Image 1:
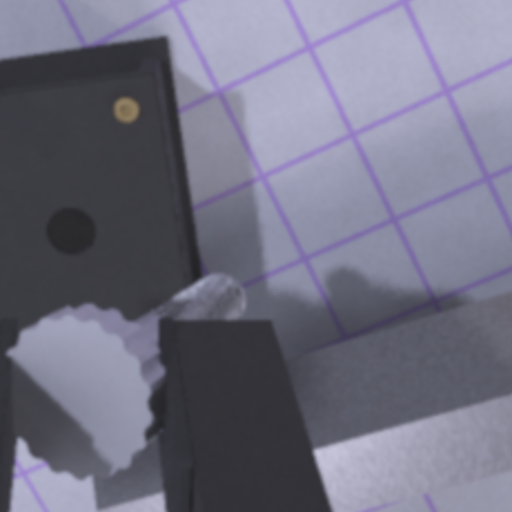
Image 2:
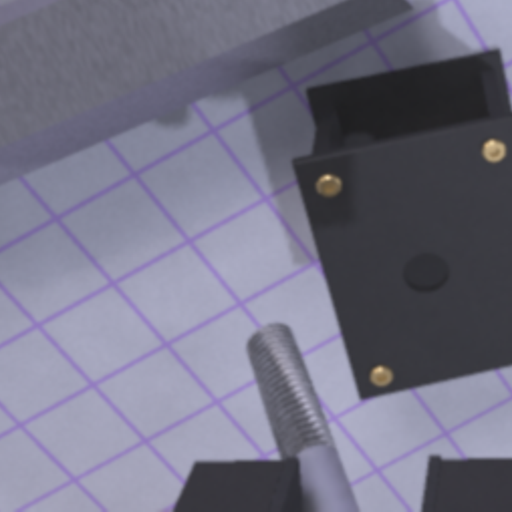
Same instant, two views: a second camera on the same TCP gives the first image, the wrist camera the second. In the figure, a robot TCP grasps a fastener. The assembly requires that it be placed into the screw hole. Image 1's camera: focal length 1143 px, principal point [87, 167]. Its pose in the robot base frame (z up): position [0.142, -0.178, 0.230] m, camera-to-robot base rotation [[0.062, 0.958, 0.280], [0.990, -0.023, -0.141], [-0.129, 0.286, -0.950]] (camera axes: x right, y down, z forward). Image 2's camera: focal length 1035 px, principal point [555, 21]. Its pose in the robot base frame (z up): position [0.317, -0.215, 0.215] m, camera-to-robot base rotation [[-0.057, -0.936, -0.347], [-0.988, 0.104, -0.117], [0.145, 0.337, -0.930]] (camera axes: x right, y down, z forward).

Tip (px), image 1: [222, 298]
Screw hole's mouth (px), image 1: [71, 231]
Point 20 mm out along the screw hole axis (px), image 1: [52, 275]
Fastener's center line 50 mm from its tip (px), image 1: [77, 396]
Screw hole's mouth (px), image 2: [426, 272]
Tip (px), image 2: [269, 340]
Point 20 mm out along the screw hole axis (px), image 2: [429, 339]
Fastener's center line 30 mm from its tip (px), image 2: [318, 482]
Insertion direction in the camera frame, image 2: [-0.15, -0.34, 0.93]
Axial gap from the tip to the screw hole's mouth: 20 mm
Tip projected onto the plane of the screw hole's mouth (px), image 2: [281, 272]
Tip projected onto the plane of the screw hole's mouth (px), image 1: [224, 252]

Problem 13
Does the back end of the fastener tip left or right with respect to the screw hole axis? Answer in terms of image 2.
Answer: Right

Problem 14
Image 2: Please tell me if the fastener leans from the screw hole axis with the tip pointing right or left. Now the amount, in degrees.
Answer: Left, 19.3°

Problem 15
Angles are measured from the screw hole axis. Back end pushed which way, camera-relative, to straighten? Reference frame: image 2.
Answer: Toward the camera.

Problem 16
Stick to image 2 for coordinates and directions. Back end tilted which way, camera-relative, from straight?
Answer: Away from the camera.
